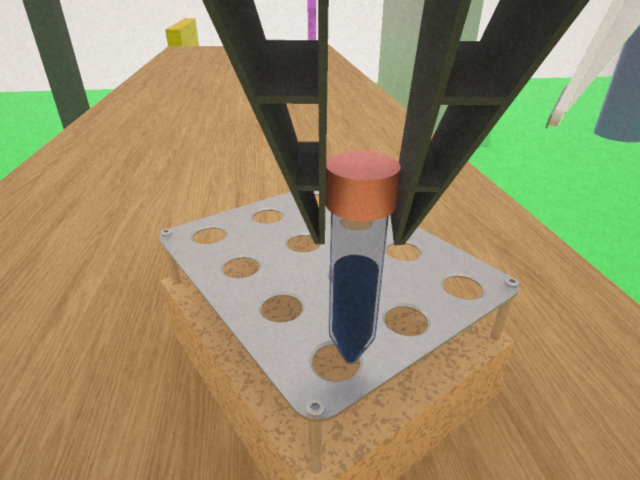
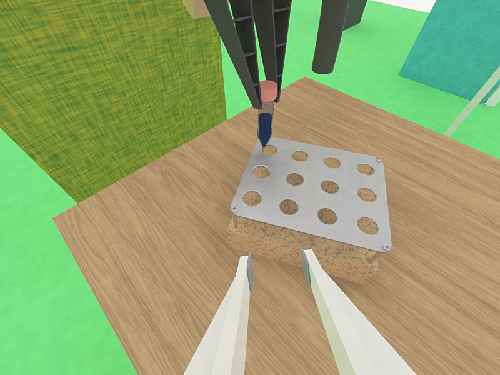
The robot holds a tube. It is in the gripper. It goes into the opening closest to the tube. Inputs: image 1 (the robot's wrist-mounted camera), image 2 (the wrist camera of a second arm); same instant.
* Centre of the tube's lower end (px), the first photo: [350, 360]
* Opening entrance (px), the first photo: [336, 360]
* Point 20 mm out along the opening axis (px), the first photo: [337, 321]
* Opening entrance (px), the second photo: [269, 149]
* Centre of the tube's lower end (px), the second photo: [263, 146]
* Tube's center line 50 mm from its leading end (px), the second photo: [265, 110]
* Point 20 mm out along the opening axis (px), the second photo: [270, 136]
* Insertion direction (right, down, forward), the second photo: [-0.01, 0.62, 0.78]
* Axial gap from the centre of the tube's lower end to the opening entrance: 4.5 mm
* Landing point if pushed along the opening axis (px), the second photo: [263, 149]
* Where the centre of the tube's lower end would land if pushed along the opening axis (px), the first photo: [349, 368]
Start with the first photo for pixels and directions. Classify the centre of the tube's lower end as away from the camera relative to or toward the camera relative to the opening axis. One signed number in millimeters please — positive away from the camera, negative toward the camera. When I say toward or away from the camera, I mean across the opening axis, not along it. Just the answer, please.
-3.9
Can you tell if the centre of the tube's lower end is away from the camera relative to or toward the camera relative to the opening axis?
Toward
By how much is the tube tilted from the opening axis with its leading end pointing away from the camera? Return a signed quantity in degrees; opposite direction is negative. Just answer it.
+1
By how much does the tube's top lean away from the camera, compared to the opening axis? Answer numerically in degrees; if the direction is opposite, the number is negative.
-1
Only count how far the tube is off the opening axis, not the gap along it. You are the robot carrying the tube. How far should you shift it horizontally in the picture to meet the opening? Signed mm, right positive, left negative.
-5.5 mm
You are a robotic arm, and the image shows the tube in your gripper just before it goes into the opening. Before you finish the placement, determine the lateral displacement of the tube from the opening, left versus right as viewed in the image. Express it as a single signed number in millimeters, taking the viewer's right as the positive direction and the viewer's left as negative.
+5.5 mm
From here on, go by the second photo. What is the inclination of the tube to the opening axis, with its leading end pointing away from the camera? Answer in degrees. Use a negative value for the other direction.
-1
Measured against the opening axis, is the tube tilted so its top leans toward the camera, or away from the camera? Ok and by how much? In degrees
Away, 1°
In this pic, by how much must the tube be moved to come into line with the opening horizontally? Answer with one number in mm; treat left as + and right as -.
-6.7 mm
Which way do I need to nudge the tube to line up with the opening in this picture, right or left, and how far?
Right, 6.7 mm
